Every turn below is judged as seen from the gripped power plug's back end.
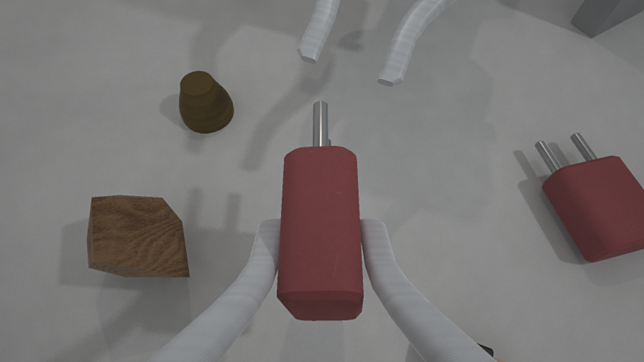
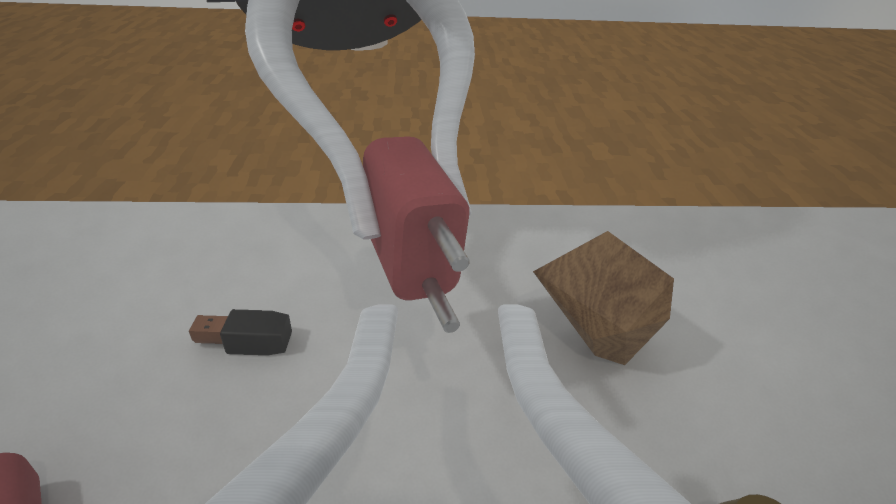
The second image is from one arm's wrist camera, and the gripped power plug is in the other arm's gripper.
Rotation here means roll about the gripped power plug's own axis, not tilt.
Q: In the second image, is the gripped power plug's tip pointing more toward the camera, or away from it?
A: toward
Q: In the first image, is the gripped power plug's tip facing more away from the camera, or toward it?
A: away
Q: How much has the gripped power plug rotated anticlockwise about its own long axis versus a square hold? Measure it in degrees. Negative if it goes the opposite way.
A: 4
